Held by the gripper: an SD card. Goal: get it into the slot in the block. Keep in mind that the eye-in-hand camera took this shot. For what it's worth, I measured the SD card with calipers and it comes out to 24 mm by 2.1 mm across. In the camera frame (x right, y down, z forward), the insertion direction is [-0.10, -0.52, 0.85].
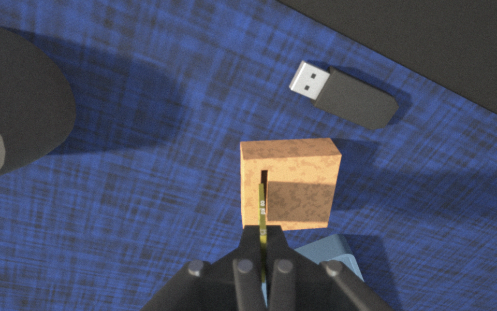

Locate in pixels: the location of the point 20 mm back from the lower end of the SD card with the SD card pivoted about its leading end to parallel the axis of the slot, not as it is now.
x=267, y=238
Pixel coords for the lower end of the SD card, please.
x=260, y=204
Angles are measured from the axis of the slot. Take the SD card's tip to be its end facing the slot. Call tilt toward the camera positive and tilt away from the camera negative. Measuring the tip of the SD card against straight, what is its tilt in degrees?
-4°
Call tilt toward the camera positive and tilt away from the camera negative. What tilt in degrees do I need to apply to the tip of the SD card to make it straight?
+4°
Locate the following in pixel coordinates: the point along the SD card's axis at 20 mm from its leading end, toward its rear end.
x=261, y=236
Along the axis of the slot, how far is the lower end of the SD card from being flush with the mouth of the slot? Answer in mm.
2.4 mm
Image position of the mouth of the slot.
x=264, y=193
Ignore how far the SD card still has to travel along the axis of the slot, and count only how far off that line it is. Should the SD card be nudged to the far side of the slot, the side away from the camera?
No
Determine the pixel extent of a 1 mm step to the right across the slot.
2.2
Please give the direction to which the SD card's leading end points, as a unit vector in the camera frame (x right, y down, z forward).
[0.00, -0.48, 0.88]
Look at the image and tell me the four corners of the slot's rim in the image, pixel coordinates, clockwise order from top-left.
x=261, y=170, x=268, y=170, x=266, y=213, x=260, y=213
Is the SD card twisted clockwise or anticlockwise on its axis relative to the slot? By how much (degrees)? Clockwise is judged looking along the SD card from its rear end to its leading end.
0 degrees
